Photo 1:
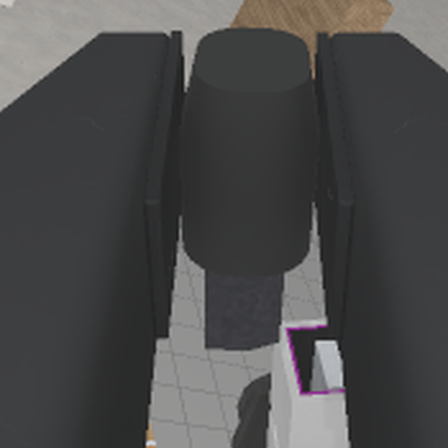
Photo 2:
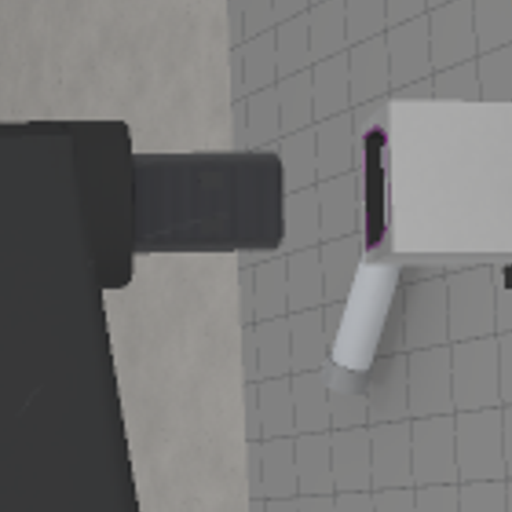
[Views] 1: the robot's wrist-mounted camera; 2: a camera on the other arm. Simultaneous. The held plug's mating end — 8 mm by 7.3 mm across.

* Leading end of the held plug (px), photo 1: (242, 321)
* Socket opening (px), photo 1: (332, 357)
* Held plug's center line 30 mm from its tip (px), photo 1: (252, 62)
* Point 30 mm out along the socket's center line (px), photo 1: (360, 120)
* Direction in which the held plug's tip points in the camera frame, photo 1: [-0.02, 0.83, 0.56]
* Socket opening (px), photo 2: (376, 185)
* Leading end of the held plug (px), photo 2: (277, 201)
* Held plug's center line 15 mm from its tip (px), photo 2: (92, 204)
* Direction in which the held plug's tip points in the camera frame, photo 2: [0.98, -0.03, 0.18]
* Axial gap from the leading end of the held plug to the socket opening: 0.6 cm
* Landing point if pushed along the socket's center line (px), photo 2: (351, 200)
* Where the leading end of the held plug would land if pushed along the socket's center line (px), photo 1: (241, 363)

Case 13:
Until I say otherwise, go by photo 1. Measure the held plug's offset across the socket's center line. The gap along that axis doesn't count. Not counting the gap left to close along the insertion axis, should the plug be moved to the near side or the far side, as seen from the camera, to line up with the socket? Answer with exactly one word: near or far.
far

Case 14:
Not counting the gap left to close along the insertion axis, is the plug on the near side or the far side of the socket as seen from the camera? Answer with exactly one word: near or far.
near

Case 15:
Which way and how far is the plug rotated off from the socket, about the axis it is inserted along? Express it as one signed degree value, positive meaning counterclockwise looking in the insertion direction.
-7.6°

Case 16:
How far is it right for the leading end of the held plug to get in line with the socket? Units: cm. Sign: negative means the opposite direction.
0.9
